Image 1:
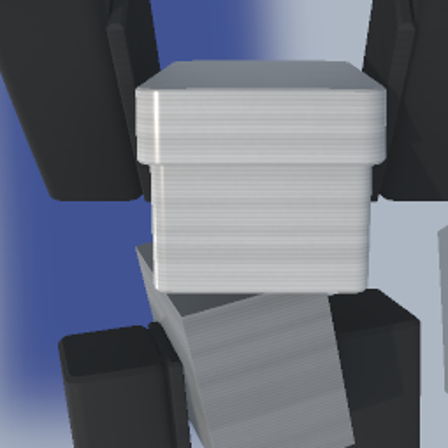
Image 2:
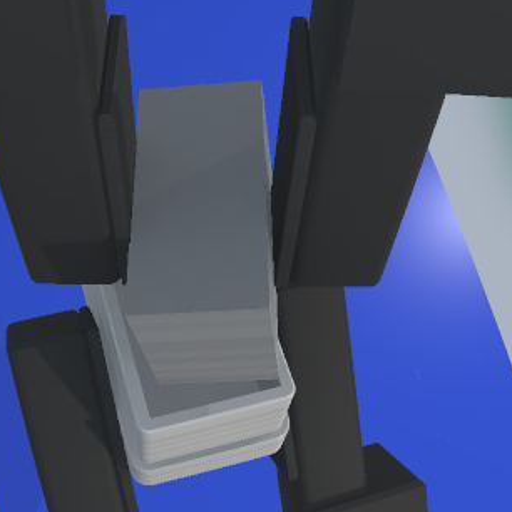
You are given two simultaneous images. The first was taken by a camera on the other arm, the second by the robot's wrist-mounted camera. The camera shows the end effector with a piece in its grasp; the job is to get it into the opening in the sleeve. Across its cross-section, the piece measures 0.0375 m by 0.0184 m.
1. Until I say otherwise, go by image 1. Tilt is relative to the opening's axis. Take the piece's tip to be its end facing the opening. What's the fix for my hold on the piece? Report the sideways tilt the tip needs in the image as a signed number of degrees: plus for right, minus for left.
11°
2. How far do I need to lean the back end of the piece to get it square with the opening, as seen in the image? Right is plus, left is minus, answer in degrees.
-11°
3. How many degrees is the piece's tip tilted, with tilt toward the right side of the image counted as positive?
-11°
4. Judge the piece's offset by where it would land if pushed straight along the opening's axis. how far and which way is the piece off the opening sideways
6.2 mm left
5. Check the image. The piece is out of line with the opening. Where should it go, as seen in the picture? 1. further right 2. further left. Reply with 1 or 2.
1
